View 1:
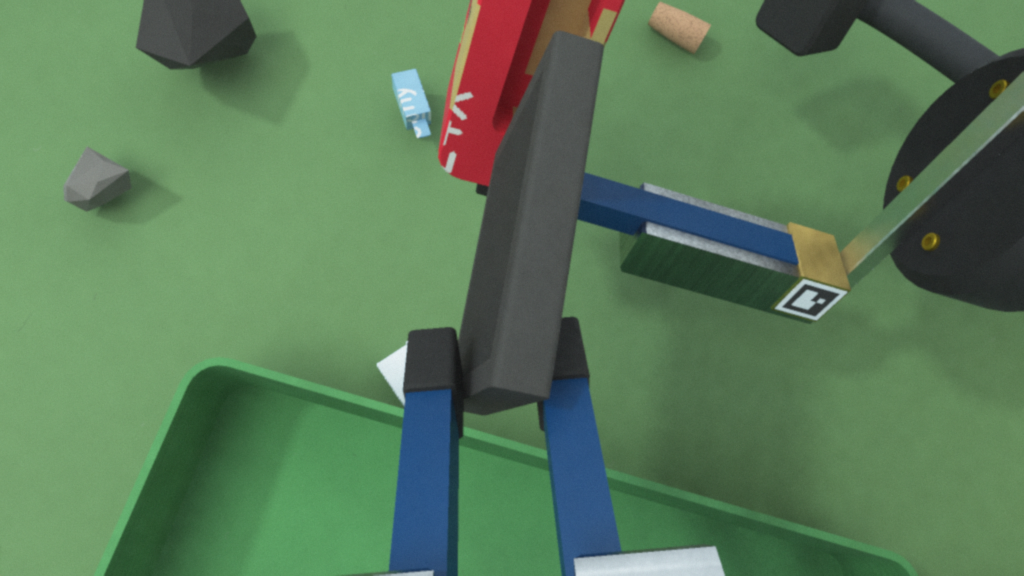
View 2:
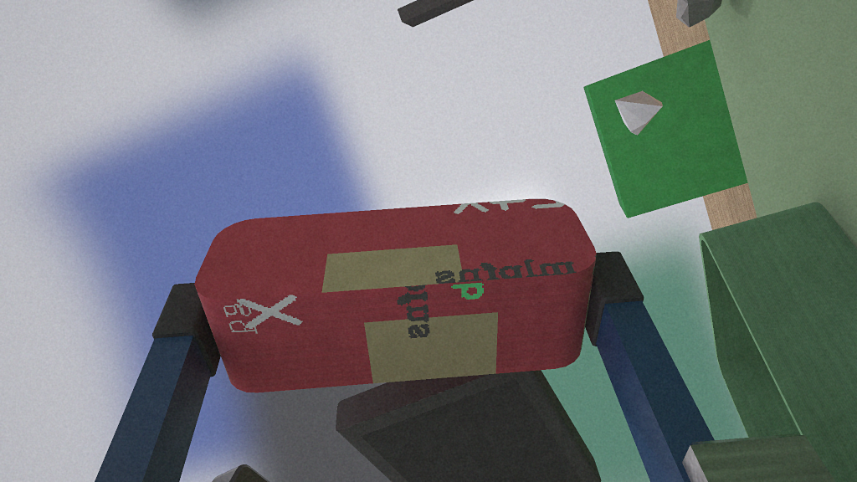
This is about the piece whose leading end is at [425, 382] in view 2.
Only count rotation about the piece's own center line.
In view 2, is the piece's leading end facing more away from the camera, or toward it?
toward

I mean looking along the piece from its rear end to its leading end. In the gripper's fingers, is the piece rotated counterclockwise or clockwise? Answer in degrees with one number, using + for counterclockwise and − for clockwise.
-15

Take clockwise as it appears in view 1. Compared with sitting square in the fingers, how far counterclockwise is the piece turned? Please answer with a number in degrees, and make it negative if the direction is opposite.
-15

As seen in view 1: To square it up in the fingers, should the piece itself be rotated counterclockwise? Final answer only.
yes
